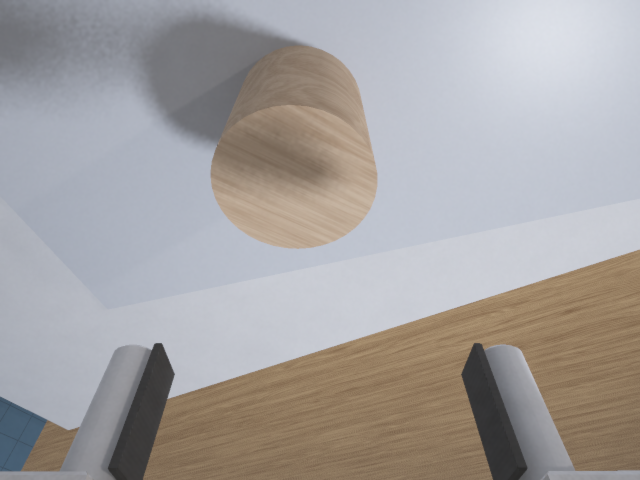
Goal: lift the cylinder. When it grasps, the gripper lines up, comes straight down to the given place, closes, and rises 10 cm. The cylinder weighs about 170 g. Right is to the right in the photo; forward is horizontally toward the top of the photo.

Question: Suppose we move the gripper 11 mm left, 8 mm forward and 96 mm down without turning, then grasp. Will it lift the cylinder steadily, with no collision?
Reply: Yes

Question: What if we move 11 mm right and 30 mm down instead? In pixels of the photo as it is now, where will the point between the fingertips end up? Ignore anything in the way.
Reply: [352, 281]

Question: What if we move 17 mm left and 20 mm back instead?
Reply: [264, 396]

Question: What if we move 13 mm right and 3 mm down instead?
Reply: [364, 349]

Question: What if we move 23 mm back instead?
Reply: [318, 401]
